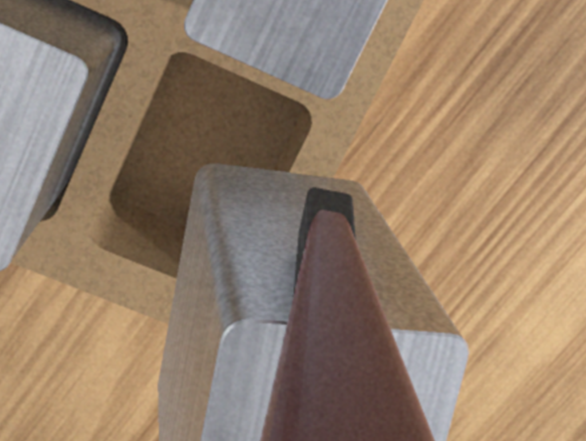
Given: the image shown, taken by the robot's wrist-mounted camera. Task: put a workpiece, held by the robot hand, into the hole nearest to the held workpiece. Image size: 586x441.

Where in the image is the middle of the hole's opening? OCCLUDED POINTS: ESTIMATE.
[199, 177]

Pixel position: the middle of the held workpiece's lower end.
[261, 290]

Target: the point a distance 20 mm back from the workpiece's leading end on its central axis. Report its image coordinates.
[275, 343]

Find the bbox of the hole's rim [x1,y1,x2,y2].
[83, 44, 319, 298]

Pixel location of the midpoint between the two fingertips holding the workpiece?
[287, 384]

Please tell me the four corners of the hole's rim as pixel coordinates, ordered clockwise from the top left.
[170, 44], [319, 111], [226, 298], [83, 241]

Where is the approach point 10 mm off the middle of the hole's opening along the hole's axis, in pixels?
[194, 193]

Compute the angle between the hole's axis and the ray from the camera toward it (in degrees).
23 degrees

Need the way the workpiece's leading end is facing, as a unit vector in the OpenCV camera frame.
[-0.23, -0.25, 0.94]

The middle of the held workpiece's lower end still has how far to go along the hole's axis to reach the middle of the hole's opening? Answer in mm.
39.5 mm

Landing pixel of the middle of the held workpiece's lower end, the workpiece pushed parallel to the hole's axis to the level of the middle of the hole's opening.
[269, 209]

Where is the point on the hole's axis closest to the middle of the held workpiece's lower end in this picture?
[175, 252]

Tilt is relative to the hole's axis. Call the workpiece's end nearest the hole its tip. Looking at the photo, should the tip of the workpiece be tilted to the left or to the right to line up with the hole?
To the right.

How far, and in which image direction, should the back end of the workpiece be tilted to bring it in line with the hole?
10° to the left

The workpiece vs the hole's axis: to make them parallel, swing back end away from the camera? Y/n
yes

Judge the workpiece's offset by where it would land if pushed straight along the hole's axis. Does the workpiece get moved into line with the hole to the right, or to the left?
left

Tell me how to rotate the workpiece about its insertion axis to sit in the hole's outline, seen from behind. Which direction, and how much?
Clockwise, 14 degrees

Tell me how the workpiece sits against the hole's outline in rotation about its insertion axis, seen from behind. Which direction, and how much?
Counterclockwise, 14 degrees

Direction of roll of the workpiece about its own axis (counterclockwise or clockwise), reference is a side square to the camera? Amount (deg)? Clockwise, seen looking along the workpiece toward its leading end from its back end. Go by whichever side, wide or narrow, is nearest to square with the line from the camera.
clockwise, 24 degrees

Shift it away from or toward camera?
Toward

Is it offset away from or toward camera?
Away

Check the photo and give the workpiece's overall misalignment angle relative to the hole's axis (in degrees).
10 degrees
